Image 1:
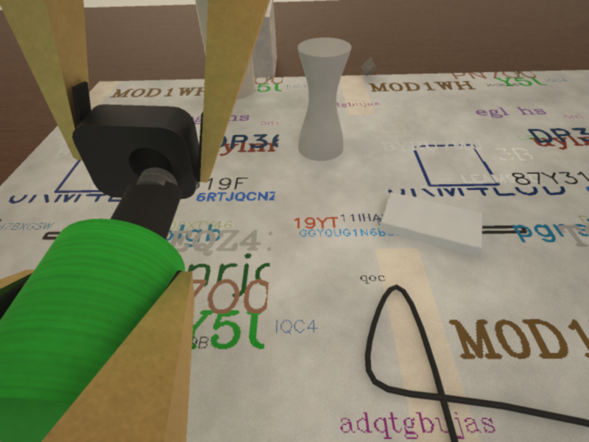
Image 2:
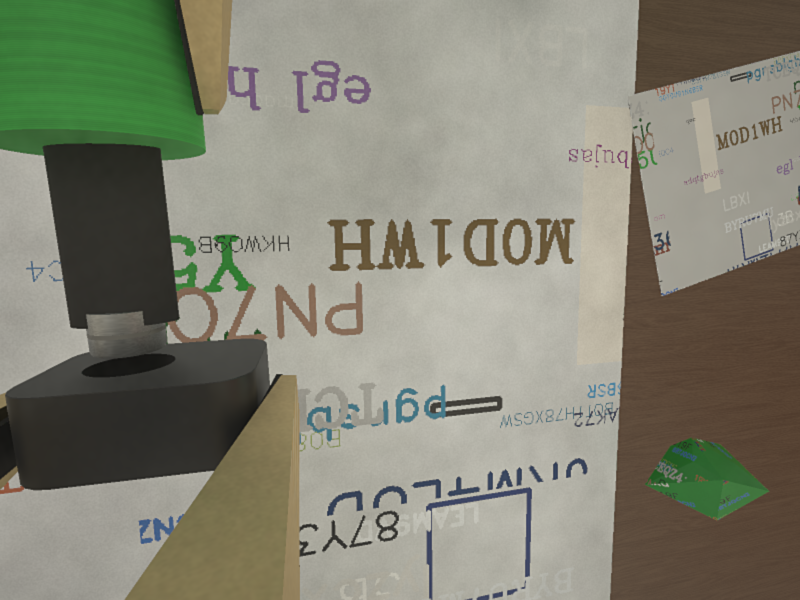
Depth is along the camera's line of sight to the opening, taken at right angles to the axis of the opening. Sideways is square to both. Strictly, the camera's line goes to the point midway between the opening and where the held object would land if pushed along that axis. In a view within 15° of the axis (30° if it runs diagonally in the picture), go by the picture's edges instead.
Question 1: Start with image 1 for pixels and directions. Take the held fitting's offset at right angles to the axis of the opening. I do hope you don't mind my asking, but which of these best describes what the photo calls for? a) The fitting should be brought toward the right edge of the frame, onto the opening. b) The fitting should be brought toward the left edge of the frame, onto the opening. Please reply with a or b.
b
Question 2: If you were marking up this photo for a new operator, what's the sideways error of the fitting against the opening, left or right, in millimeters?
Right, 5.2 mm
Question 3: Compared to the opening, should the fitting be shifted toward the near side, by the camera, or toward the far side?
Toward the near side, 4.2 mm.
